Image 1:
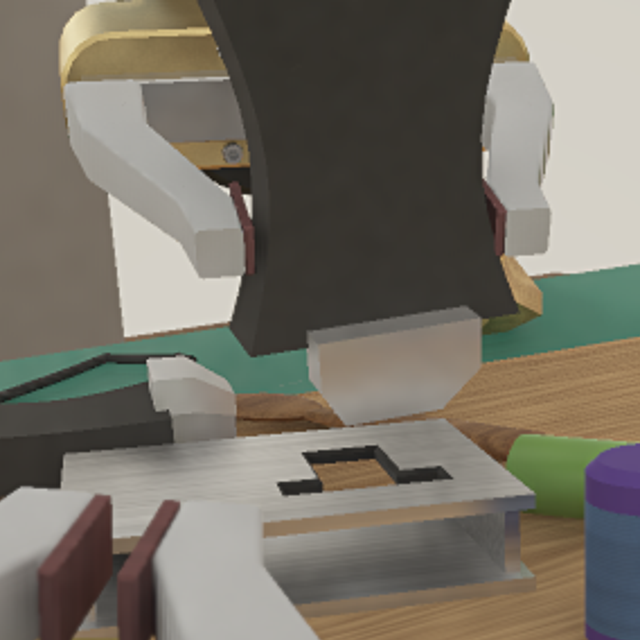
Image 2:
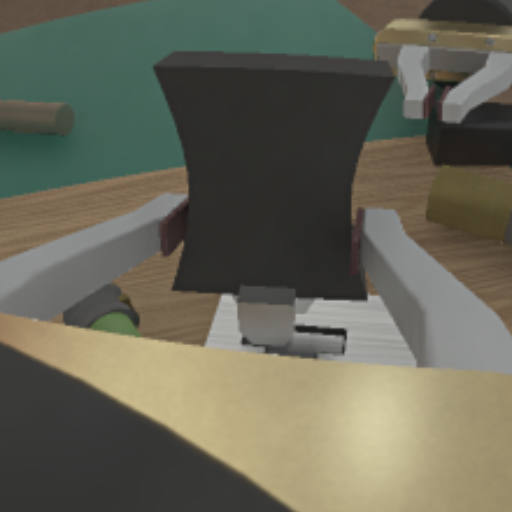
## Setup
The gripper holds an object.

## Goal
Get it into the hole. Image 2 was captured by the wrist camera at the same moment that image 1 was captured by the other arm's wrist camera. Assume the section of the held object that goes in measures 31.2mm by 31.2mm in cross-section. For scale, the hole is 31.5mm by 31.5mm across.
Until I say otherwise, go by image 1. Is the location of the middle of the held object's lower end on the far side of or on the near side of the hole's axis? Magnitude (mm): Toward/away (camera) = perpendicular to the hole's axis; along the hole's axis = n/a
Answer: Near side, 4 mm
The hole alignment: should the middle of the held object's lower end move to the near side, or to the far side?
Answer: Far side
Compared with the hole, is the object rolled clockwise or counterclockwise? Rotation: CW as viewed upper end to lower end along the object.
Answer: Counterclockwise
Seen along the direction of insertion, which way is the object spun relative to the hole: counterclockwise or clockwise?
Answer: It's spun counterclockwise.
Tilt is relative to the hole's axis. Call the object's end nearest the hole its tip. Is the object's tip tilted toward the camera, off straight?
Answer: No.
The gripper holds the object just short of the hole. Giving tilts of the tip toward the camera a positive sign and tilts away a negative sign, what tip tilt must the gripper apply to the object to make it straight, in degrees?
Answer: +11°
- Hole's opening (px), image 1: [353, 466]
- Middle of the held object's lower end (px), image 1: [378, 399]
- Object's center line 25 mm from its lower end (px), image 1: [371, 275]
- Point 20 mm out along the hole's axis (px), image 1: [347, 368]
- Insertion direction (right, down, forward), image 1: [0.05, 0.94, 0.33]
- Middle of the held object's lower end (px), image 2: [271, 322]
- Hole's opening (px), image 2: [288, 366]
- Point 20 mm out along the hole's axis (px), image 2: [283, 325]
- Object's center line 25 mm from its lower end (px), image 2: [271, 251]
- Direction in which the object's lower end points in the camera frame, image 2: [-0.10, 0.86, 0.50]
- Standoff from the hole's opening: 14 mm
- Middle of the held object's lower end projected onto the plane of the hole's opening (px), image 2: [275, 351]
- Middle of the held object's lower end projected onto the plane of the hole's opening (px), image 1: [382, 470]
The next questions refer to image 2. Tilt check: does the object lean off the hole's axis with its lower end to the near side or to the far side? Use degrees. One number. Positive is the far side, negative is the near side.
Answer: -10
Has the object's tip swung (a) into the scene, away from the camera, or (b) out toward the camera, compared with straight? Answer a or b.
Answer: b
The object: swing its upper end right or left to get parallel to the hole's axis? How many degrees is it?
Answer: Left, 5°
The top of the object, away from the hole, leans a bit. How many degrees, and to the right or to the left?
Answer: 5° to the right
